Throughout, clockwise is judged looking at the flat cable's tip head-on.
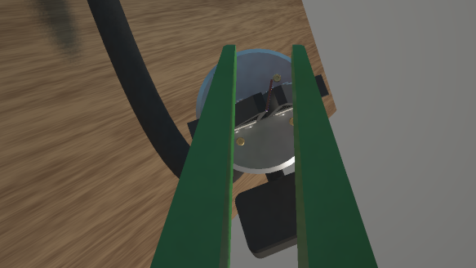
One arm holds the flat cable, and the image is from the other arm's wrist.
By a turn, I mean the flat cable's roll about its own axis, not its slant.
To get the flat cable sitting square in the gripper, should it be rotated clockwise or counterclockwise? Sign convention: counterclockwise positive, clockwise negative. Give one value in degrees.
+30.3
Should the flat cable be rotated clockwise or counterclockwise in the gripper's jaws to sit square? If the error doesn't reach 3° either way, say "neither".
Counterclockwise
